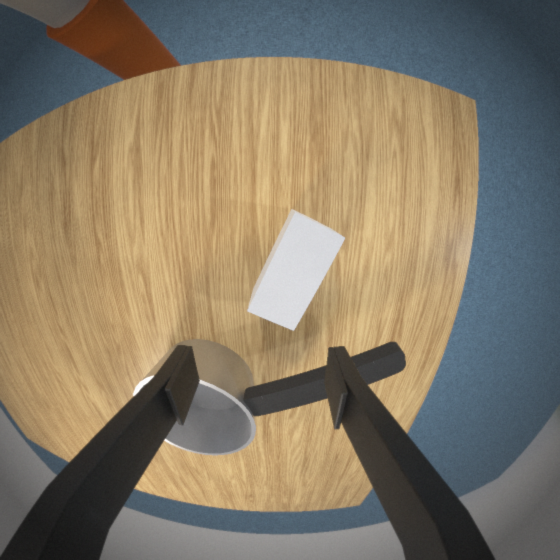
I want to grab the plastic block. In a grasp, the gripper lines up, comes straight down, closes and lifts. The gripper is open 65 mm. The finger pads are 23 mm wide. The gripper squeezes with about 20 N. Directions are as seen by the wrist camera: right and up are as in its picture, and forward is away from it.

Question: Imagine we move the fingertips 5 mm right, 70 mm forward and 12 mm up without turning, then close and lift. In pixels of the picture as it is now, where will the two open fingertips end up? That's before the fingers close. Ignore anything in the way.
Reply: (231, 320) and (316, 320)

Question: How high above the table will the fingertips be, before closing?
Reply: 26 mm

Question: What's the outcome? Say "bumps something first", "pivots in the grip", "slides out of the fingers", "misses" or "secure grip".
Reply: slides out of the fingers
